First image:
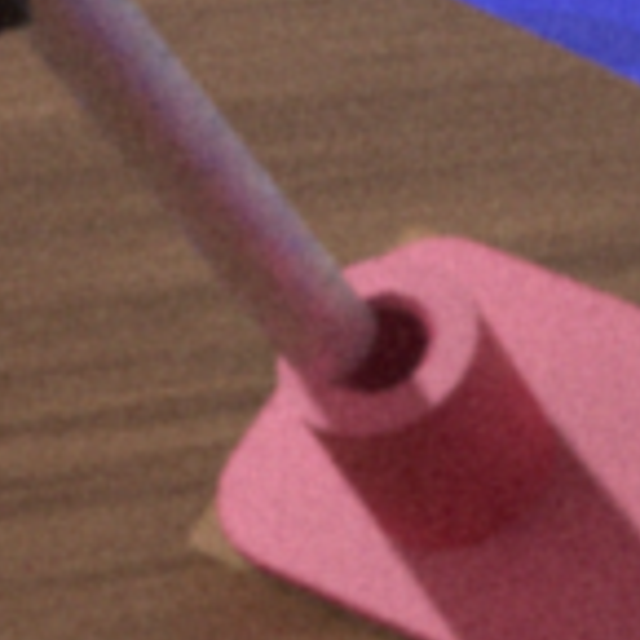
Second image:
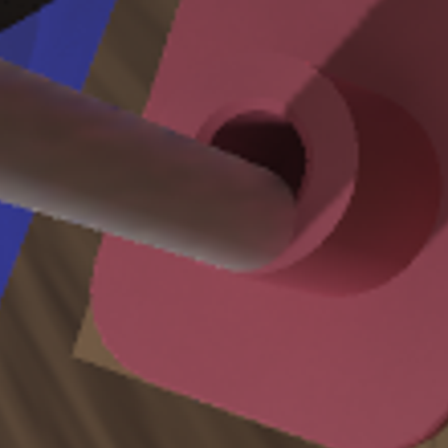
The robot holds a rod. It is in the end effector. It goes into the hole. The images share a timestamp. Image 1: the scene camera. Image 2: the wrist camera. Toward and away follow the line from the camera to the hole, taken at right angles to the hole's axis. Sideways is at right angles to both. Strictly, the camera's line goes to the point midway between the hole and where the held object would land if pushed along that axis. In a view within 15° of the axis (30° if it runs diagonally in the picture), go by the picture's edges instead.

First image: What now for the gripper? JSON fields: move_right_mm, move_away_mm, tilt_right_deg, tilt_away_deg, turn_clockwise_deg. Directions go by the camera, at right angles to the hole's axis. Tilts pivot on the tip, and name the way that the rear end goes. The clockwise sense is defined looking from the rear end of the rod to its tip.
{"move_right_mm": 3.0, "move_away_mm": -3.2, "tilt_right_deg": 2, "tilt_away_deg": 3, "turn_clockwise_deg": 0}
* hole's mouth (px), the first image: (377, 344)
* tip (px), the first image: (329, 337)
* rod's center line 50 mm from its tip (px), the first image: (93, 38)
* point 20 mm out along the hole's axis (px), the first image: (292, 217)
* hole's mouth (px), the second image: (249, 163)
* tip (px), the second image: (244, 218)
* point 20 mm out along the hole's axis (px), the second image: (144, 128)
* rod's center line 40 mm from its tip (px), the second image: (47, 147)
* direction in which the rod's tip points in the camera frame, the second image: [0.48, 0.04, 0.87]
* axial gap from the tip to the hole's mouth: 0.4 mm
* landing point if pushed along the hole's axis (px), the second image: (246, 218)
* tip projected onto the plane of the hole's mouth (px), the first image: (331, 340)
